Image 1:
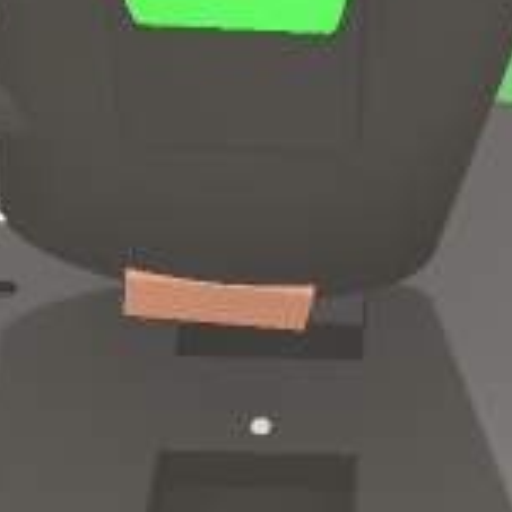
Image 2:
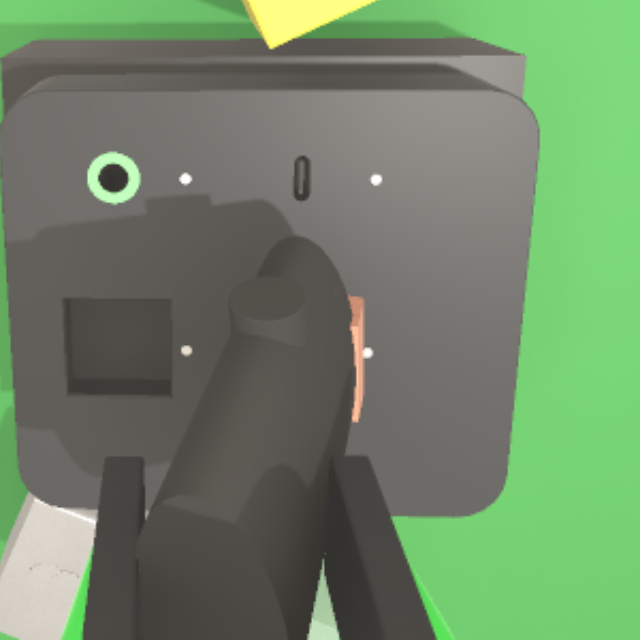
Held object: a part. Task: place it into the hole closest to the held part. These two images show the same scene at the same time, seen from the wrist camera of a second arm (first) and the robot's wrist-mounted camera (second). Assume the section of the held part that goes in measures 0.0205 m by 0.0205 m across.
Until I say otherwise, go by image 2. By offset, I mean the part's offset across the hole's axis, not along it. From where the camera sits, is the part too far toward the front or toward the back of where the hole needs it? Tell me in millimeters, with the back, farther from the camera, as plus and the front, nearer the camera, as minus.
-6.1 mm
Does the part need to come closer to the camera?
No.
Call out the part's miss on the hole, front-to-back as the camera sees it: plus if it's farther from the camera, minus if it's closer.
-6.1 mm
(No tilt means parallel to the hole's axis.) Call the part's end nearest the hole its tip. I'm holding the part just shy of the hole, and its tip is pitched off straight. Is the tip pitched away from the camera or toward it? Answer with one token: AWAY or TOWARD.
TOWARD
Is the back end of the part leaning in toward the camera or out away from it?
away
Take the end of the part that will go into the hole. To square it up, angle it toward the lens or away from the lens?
Away from the lens
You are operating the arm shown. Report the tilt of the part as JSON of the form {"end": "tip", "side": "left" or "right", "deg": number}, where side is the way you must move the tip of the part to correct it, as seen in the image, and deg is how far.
{"end": "tip", "side": "left", "deg": 20}
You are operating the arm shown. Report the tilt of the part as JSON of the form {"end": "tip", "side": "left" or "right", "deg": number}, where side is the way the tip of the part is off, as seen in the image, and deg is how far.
{"end": "tip", "side": "right", "deg": 20}
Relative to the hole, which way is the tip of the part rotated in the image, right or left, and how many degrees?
Right, 20 degrees
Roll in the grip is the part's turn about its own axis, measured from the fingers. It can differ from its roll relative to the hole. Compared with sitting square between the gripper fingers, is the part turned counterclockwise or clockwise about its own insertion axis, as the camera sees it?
Counterclockwise
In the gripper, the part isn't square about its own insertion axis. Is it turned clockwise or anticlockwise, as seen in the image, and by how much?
anticlockwise, 5°
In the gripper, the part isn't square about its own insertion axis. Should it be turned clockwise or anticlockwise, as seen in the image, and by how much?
clockwise, 5°
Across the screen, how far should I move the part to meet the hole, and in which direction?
3.1 mm to the left
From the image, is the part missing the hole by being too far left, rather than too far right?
No
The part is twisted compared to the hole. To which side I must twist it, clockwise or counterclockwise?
Clockwise
